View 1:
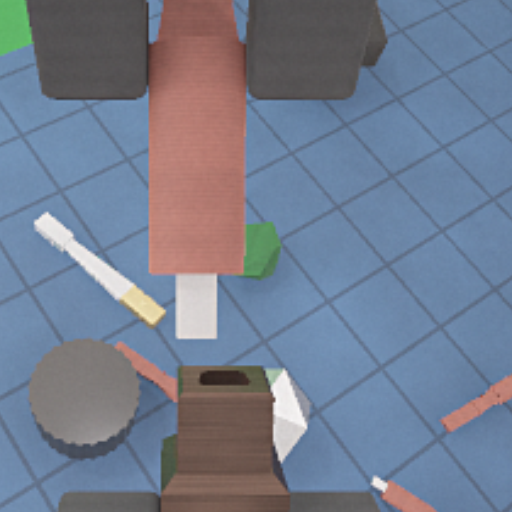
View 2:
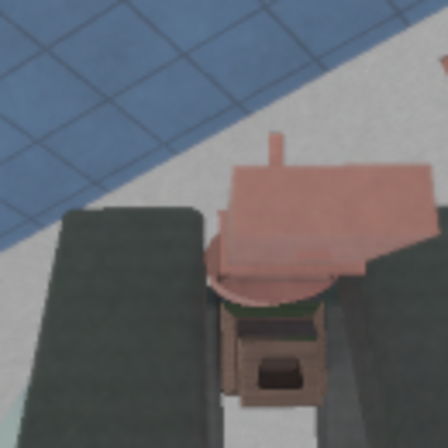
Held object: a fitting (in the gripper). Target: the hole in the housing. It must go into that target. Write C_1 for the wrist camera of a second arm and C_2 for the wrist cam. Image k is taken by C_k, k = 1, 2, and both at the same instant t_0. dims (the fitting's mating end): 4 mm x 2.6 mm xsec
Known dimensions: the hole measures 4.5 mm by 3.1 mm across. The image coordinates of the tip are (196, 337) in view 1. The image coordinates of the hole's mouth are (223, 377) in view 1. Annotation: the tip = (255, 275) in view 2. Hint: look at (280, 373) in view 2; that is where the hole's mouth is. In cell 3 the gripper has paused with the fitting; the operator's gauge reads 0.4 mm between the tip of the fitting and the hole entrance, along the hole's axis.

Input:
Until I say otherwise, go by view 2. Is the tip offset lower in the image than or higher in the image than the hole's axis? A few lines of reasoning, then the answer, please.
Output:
Tip at (255, 275), hole at (280, 373)
Gap along the axis ≈ 0.4 mm
Pushed straight in, it lands at (255, 274)
Its miss has a component of 98.3 px up in the image
Scale that way ≈ 10.65 px/mm
Offset = 98.3 / 10.65 = 9.2 mm
Answer: higher

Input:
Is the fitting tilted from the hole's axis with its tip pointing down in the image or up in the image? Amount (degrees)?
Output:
13° down

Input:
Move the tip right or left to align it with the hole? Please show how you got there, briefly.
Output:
Tip at (255, 275), hole at (280, 373)
Gap along the axis ≈ 0.4 mm
Pushed straight in, it lands at (255, 274)
Its miss has a component of 23.1 px left
Scale that way ≈ 10.2 px/mm
Offset = 23.1 / 10.2 = 2.3 mm
Answer: right
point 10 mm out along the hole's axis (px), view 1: (226, 267)
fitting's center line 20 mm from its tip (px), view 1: (197, 135)
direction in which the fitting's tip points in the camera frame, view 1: [0.00, 1.00, 0.09]
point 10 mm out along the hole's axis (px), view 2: (289, 407)
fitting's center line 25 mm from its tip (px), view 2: (271, 260)
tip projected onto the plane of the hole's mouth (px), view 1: (196, 341)

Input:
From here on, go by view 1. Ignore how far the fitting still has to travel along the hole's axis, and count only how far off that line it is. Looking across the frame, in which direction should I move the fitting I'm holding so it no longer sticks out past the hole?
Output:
To the right.
